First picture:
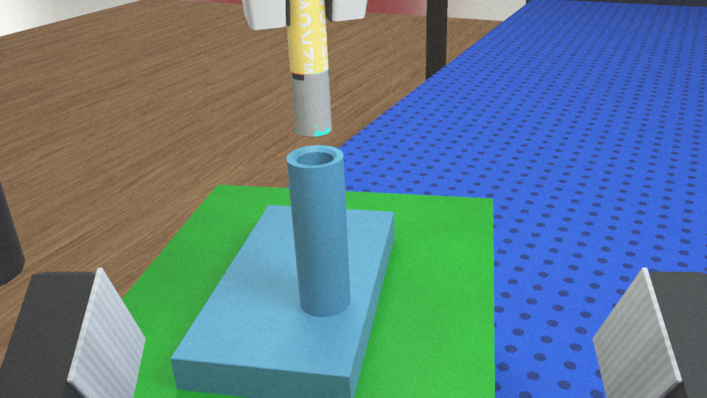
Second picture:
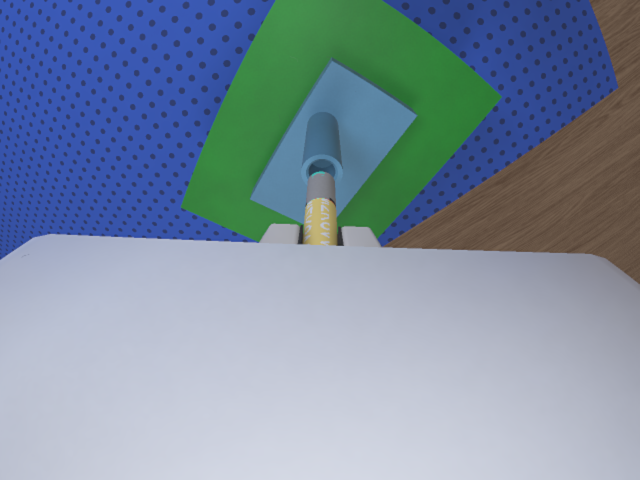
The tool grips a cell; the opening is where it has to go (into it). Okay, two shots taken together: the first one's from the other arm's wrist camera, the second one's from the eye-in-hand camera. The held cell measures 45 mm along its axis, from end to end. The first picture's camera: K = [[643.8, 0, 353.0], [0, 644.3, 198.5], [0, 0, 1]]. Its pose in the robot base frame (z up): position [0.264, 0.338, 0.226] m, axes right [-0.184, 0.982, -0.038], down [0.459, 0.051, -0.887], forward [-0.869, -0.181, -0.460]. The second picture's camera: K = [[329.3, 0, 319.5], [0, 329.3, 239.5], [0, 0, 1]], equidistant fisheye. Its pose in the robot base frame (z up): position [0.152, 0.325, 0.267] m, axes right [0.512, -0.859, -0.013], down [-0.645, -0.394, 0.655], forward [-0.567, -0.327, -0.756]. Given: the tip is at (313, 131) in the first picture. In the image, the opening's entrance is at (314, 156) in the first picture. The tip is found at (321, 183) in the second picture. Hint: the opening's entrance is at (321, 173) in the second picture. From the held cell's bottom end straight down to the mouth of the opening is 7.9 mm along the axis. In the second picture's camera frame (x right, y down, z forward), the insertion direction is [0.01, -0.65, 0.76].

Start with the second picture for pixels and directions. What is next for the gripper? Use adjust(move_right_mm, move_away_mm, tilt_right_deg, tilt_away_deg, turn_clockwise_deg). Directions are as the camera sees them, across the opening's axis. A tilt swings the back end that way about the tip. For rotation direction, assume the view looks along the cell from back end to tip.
adjust(0.2, 0.1, 0, 0, 0)
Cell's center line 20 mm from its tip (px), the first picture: (308, 62)
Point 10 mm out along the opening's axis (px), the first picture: (312, 124)
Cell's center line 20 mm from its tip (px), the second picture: (320, 213)
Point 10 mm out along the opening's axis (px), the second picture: (321, 186)
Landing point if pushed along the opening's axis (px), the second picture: (321, 172)
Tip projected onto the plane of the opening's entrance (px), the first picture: (315, 156)
